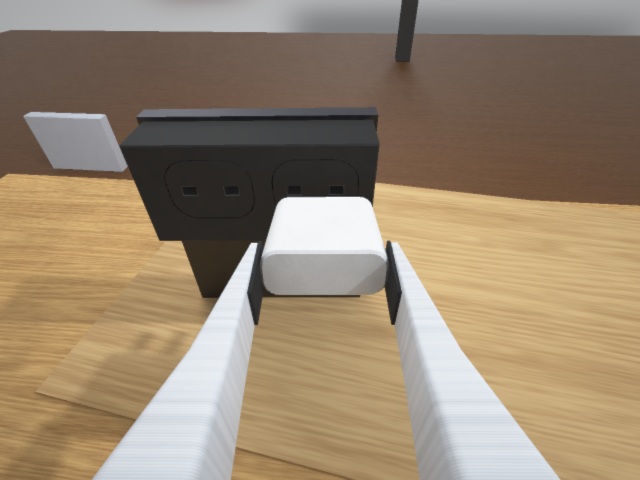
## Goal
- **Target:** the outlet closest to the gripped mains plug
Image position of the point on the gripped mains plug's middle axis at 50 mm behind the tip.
(324, 253)

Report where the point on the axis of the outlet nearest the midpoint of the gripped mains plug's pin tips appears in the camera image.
(315, 201)

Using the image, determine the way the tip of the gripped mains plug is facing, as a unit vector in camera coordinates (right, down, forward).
[0.01, -0.49, 0.87]

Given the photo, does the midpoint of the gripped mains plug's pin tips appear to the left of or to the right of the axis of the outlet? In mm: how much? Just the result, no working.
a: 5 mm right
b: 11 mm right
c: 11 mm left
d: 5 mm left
a

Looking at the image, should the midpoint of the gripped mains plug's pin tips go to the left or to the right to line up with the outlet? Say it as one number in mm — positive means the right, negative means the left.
-5

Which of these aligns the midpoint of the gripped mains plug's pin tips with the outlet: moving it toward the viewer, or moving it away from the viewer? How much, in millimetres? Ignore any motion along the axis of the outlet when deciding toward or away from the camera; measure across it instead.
0 mm

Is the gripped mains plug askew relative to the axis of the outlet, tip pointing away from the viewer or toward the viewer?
away

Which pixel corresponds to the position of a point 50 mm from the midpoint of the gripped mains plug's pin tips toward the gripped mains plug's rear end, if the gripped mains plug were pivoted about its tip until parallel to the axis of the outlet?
(324, 274)

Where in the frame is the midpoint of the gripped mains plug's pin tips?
(324, 200)

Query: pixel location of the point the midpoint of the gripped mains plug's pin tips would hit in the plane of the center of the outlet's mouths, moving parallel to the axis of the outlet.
(324, 190)

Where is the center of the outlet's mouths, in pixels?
(315, 190)

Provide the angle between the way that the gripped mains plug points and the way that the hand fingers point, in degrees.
12°

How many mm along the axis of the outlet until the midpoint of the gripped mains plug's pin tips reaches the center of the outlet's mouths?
10 mm

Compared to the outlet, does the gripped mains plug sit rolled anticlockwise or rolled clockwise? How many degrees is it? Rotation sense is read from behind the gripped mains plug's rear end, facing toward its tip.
0°
